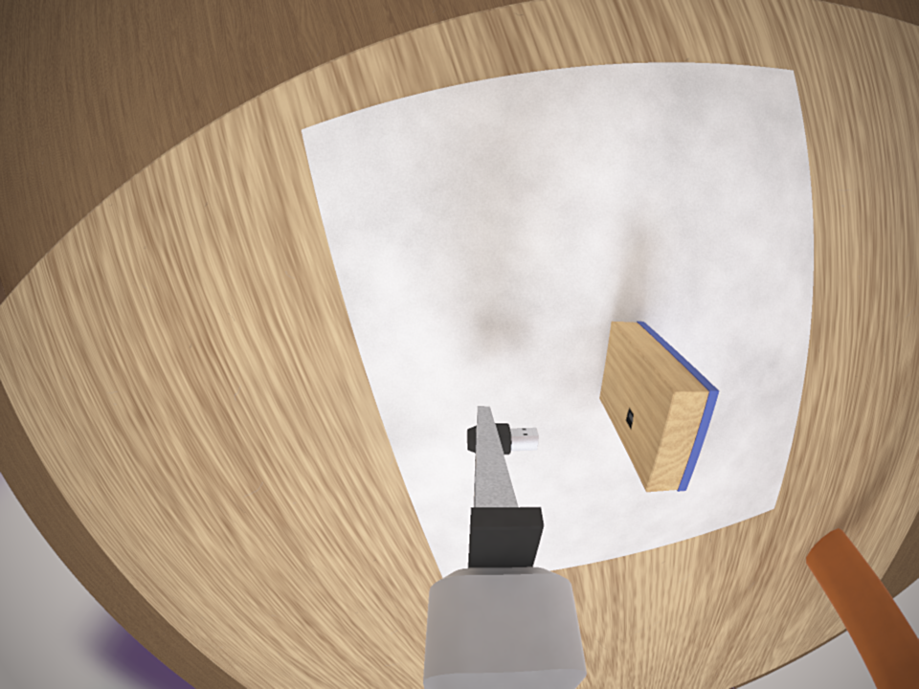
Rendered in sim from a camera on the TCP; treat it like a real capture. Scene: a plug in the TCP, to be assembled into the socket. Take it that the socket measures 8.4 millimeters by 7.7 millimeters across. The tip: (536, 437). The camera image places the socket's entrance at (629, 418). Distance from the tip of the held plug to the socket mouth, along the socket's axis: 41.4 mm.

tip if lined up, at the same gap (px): (538, 417)

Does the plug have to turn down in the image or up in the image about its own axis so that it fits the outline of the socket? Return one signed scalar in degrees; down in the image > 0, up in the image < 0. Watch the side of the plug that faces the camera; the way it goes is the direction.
-7
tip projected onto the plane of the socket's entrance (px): (626, 437)

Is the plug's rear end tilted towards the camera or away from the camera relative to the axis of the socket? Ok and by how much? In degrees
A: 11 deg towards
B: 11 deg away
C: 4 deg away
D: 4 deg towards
D

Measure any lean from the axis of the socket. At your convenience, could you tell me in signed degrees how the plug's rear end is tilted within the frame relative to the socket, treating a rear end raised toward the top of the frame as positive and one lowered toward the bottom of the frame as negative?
-3°

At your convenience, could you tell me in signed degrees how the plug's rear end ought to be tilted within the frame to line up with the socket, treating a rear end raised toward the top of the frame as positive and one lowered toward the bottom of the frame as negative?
+3°

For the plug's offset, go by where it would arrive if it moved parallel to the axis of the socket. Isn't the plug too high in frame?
No

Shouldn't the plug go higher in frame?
Yes

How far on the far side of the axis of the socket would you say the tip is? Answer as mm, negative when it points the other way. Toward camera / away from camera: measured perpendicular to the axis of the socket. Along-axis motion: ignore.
+4.2

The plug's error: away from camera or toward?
Away from the camera.
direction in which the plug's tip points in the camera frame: [1.00, 0.00, 0.04]
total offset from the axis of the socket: 9.6 mm
